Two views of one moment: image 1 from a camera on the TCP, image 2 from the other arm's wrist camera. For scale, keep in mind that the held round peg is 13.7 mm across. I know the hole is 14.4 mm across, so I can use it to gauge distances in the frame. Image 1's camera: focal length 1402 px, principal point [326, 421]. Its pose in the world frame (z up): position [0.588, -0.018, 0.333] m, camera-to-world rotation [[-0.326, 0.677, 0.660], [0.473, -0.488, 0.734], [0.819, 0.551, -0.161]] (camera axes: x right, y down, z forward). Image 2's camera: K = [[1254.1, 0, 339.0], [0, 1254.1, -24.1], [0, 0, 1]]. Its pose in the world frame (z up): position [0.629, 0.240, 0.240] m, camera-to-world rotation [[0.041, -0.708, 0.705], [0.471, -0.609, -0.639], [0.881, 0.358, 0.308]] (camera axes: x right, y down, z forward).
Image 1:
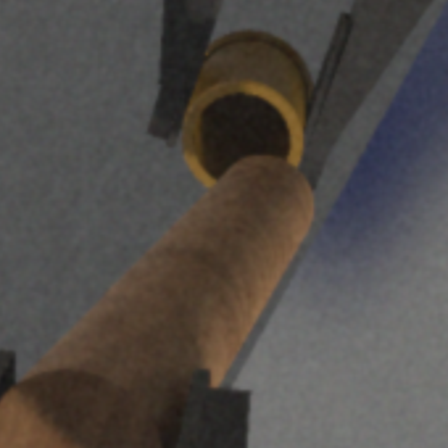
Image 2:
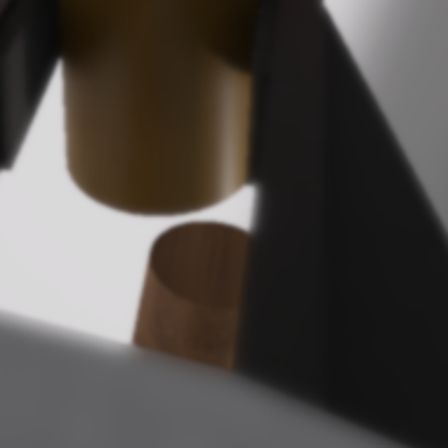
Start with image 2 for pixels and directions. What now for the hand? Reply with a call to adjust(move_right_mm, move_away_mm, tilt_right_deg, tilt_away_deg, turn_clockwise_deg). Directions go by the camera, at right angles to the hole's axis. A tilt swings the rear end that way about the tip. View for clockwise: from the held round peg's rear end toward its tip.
adjust(-5.4, -2.4, 9, 3, 0)
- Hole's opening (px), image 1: [241, 141]
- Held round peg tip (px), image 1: [264, 204]
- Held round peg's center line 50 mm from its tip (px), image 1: [189, 303]
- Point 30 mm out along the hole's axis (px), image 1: [229, 209]
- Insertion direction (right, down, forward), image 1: [0.00, -0.46, 0.89]
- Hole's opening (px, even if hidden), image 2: [162, 157]
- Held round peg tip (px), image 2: [215, 262]
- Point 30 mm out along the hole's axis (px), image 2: [161, 384]
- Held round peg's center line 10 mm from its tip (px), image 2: [198, 337]
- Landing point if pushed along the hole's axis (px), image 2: [219, 142]
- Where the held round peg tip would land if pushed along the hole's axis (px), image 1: [268, 171]
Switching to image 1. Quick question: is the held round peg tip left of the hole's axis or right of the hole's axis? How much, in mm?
Right, 4.4 mm
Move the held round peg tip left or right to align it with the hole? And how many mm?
Left, 4.4 mm
